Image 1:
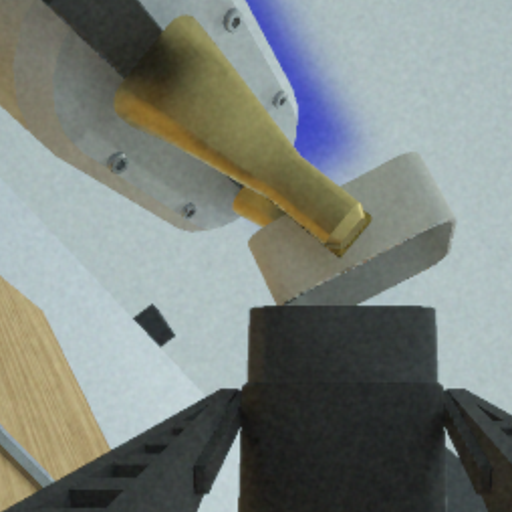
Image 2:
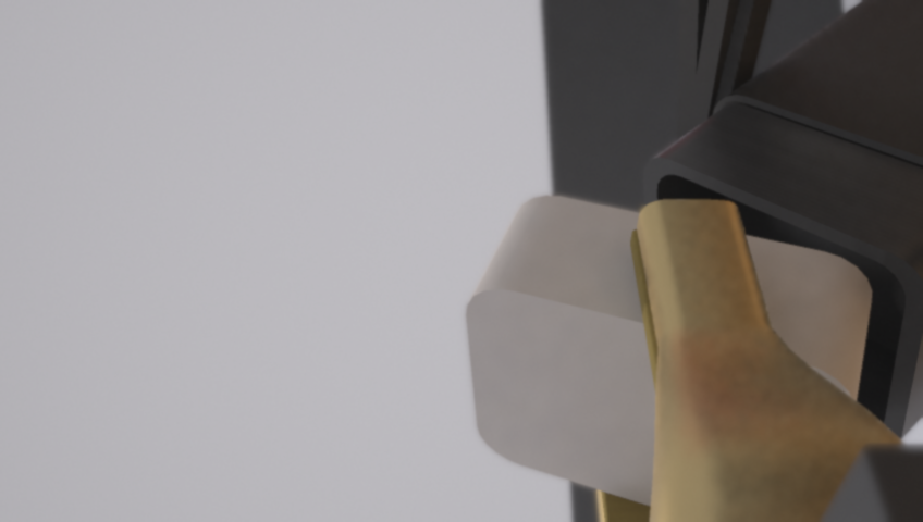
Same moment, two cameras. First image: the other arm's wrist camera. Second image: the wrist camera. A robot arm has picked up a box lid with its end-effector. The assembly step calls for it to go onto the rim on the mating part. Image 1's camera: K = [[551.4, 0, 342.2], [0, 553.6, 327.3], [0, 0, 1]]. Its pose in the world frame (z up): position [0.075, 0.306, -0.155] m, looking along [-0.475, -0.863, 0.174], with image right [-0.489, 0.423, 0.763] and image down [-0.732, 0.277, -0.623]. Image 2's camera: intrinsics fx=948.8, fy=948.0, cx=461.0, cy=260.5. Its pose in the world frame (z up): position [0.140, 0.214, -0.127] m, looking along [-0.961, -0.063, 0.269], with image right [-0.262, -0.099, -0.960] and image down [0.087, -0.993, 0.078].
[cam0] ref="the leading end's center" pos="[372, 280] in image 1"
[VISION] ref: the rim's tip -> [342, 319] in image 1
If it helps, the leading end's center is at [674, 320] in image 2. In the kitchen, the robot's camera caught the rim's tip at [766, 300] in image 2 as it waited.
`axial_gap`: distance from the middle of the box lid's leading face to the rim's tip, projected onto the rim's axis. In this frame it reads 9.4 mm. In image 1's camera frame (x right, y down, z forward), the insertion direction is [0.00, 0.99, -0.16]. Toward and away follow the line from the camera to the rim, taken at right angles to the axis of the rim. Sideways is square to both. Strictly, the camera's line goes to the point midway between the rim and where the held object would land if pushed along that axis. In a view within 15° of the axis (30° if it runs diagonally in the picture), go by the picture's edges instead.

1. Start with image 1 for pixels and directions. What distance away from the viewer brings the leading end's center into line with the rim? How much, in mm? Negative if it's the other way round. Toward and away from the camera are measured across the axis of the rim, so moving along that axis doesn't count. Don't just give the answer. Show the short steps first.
Image 1: leading end at [372, 280], rim at [342, 319]
Image 2: leading end at [674, 320], rim at [766, 300]
Let g be the gap along the axis, d the offset away from image 1's camera, and s the offset to the right in image 1
s ≈ 6.8 mm
In image 1 it looks 9.1 mm out along the axis: 0.98 g - 0.18 d = 9.1
In image 2 it looks 9.9 mm out along the axis: 0.79 g + 0.53 d + 0.29 s = 9.9
Solving: g = 9.4 mm, d = 0.9 mm
Final answer: -0.9

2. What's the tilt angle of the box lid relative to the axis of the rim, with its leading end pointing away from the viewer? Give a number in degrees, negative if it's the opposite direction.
-2

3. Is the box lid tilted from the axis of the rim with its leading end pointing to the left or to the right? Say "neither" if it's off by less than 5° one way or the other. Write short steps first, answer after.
Leading end at [372, 280]
10 mm back along its center line: [353, 243]
If it were straight, that would be at [371, 238]
The difference has a component of 18.7 px to the left
At about 4.27 px/mm, that's 18.7 / 4.27 = 4.4 mm
Its rear end leans asin(4.4 / 10) = 26° that way, so its leading end points to the right
Final answer: Right

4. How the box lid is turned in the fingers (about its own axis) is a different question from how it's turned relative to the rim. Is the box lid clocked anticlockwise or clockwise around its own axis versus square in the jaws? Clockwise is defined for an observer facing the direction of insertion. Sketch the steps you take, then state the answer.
Across its leading end, its midline runs from [291, 321] to [454, 237]
Square in the fingers, that would run from [293, 322] to [454, 235]
So it's rolled about 4° anticlockwise
Final answer: Anticlockwise

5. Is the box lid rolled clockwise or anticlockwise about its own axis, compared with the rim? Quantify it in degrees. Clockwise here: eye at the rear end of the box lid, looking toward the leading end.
Clockwise, 8°
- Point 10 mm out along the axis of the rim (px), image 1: [342, 276]
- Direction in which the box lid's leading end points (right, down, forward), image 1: [0.44, 0.88, -0.19]
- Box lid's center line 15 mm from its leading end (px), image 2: [643, 412]
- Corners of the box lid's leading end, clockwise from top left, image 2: [513, 184], [884, 262], [820, 444], [520, 362]
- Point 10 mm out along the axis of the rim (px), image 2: [715, 344]
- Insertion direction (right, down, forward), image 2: [0.74, -0.52, 0.42]
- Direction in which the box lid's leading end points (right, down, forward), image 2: [0.38, -0.68, 0.63]
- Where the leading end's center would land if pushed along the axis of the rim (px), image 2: [721, 281]
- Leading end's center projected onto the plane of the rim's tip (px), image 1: [372, 320]
